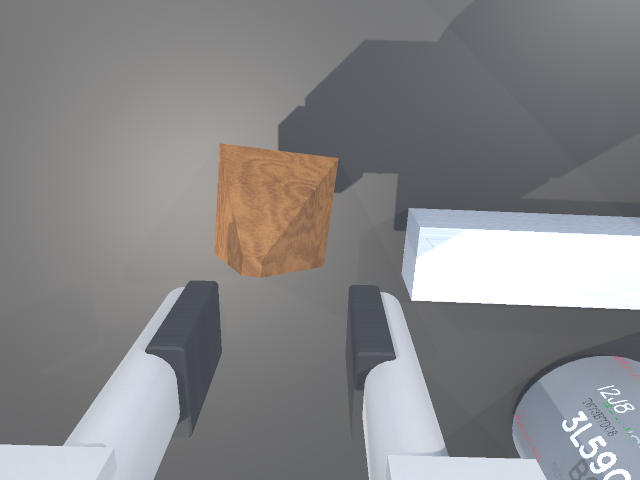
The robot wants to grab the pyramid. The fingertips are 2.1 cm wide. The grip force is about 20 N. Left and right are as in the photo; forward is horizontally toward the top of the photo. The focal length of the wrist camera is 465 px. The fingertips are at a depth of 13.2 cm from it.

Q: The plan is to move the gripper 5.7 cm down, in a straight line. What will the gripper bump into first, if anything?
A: The pyramid
